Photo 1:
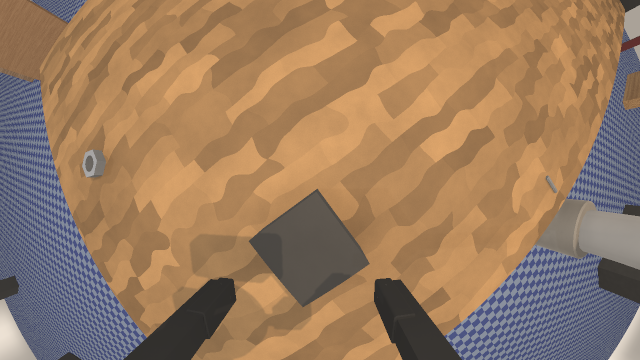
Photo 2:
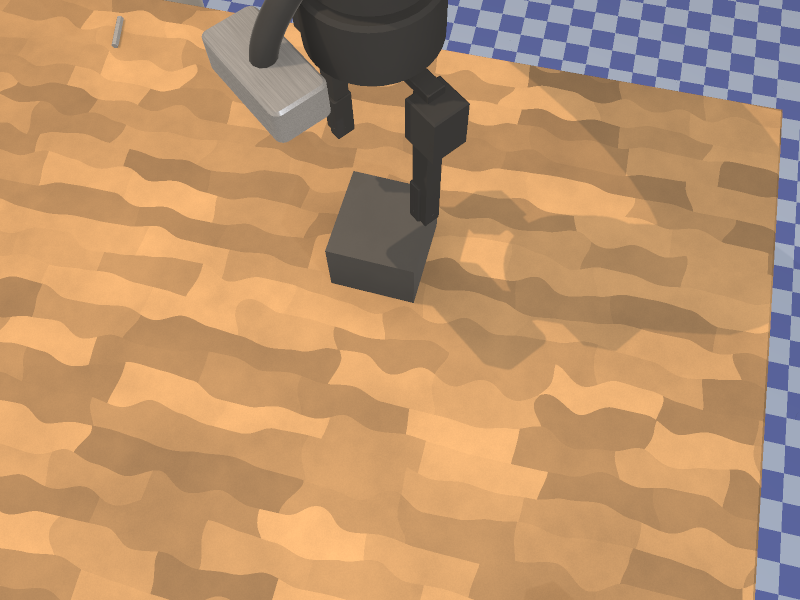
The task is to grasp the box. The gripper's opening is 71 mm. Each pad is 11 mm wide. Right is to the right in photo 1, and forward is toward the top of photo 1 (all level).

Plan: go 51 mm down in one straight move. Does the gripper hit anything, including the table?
No.
